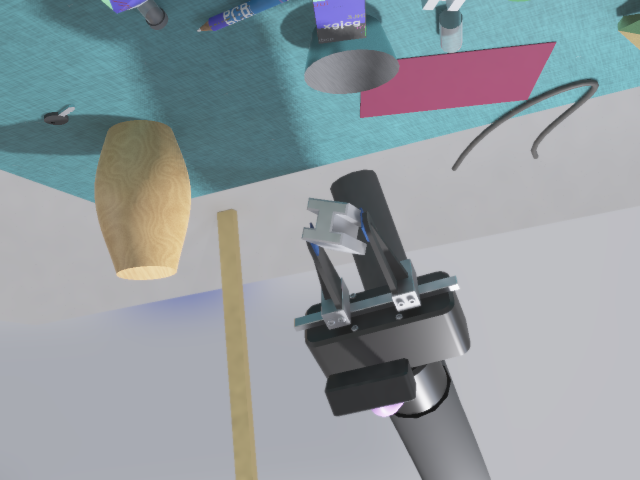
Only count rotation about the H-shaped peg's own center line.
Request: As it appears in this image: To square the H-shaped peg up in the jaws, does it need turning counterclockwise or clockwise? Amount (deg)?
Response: 24° counterclockwise
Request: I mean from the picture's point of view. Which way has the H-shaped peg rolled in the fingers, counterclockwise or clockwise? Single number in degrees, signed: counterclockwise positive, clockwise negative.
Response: -24
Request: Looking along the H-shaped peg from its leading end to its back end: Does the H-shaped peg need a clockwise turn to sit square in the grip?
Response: No
